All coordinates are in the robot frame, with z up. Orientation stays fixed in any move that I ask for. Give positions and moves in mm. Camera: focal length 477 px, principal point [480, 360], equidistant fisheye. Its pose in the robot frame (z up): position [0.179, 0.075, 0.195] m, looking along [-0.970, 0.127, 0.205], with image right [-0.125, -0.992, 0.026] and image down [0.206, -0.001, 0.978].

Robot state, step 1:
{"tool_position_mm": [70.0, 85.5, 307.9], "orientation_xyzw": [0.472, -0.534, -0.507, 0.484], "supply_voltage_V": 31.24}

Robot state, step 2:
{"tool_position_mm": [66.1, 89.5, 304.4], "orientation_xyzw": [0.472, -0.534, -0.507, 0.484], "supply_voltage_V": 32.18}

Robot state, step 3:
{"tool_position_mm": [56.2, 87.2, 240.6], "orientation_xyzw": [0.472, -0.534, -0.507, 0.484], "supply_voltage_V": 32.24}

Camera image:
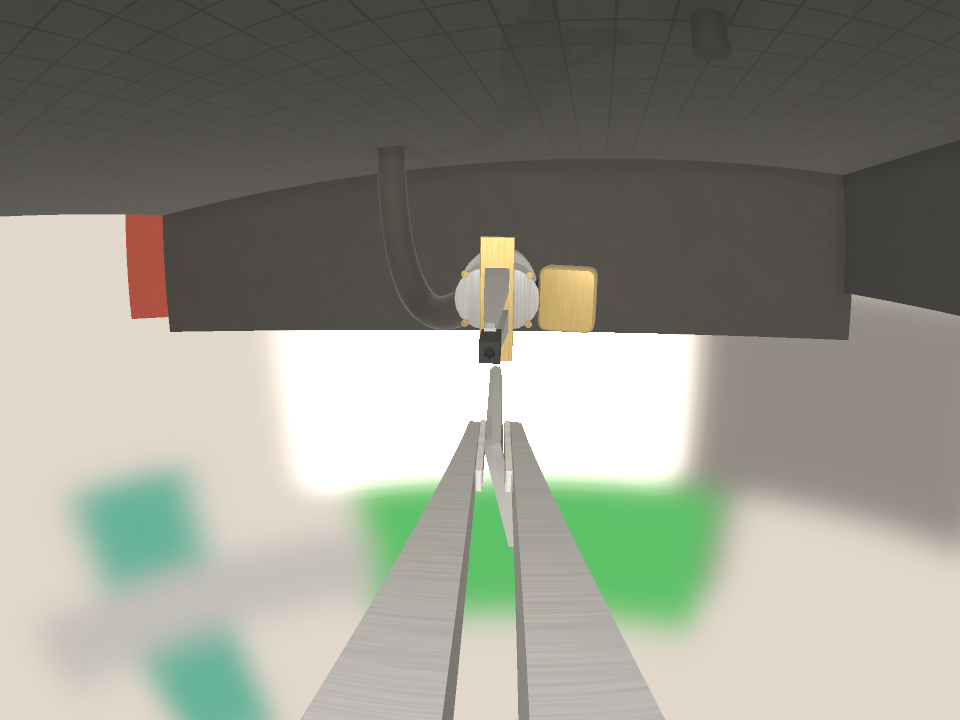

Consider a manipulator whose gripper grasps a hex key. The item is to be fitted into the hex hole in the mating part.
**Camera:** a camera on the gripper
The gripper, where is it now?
[56.2, 87.2, 240.6]
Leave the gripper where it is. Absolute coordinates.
[56.2, 87.2, 240.6]
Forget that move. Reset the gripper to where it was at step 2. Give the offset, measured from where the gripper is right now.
[9.9, 2.3, 63.8]
